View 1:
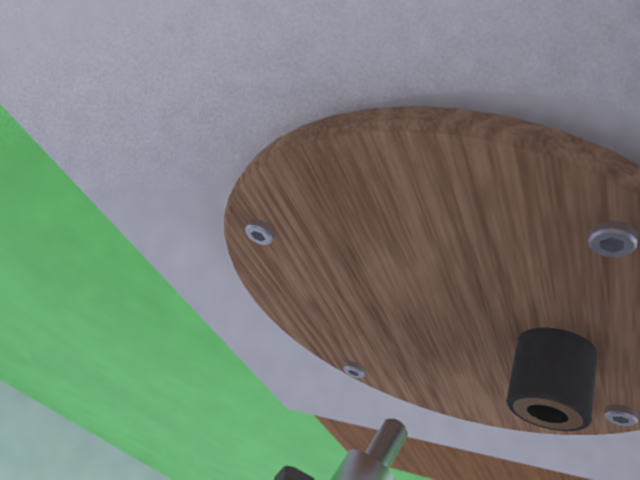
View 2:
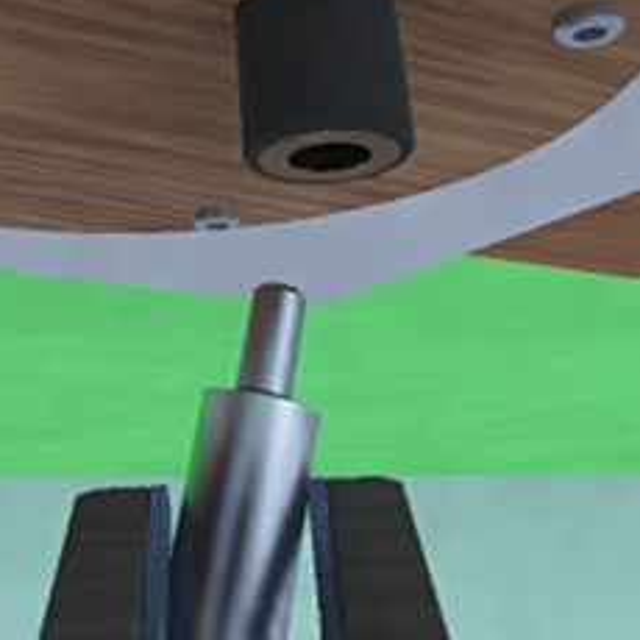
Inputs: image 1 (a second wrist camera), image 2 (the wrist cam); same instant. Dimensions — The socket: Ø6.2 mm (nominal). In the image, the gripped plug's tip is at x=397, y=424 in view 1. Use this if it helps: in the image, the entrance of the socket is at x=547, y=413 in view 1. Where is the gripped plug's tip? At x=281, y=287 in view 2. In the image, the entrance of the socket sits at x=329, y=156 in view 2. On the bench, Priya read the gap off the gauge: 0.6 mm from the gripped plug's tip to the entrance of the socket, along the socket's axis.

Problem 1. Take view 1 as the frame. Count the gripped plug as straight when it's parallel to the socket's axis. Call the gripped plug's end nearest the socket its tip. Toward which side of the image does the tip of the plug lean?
Right

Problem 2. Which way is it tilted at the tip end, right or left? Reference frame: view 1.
right

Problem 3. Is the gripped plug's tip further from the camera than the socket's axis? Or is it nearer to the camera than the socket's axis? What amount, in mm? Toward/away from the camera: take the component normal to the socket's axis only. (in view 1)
further, 25.4 mm

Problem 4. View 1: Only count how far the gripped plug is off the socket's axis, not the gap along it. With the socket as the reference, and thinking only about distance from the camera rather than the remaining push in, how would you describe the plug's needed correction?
Closer to the camera

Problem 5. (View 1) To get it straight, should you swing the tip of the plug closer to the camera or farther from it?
closer
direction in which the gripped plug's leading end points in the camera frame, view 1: [0.55, -0.60, 0.58]
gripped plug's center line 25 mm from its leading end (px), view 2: x=233, y=568
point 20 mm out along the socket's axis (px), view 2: x=360, y=458
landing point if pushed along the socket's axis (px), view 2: x=280, y=281
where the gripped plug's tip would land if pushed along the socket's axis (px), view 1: x=398, y=421
